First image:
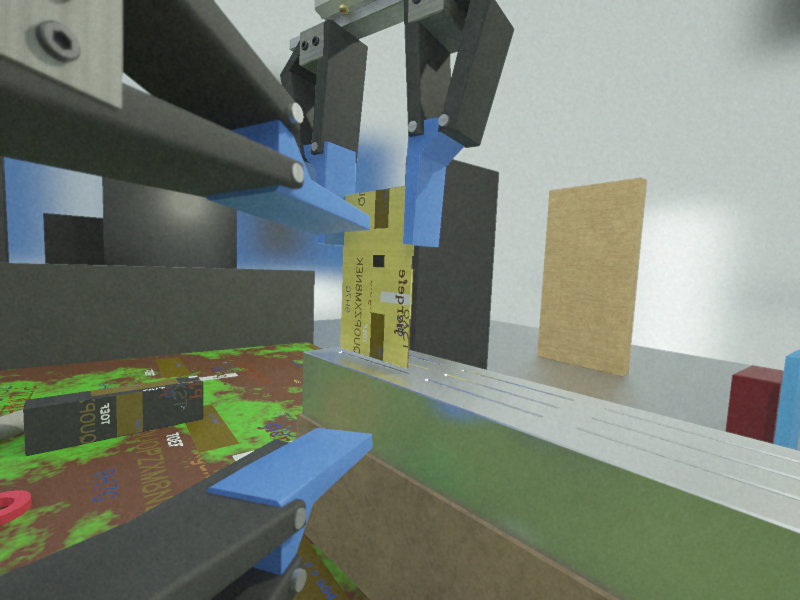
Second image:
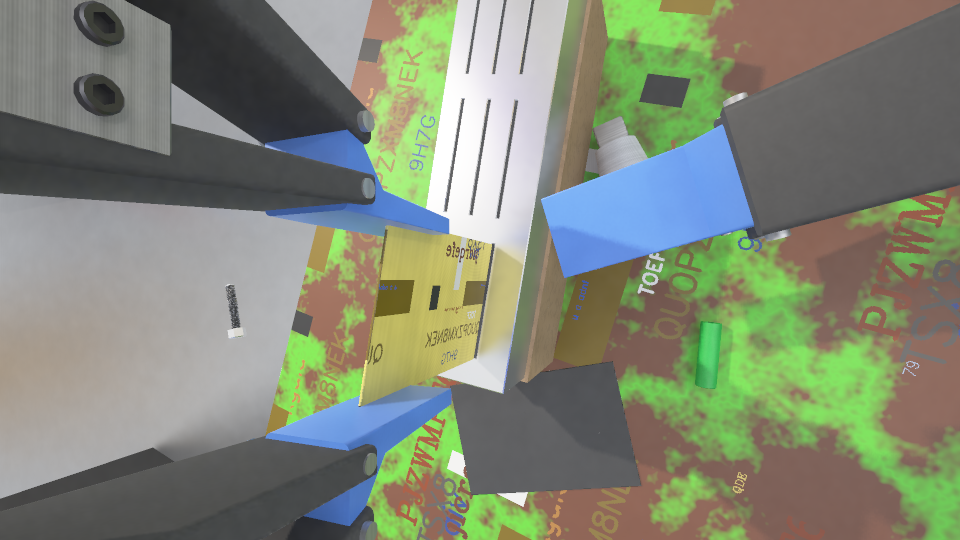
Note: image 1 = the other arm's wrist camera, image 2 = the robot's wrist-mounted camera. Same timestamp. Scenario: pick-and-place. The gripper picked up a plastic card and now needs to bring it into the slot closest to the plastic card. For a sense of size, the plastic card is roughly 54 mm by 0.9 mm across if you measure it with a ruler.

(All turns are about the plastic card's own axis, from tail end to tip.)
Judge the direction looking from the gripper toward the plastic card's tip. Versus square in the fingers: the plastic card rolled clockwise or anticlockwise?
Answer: Clockwise
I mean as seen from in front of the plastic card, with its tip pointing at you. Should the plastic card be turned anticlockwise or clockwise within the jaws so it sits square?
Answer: Clockwise
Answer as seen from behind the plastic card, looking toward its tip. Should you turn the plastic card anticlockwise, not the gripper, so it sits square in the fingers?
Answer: Yes
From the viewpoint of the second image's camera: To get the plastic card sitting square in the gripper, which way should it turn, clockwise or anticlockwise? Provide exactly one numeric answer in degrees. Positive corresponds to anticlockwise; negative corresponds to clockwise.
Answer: 10
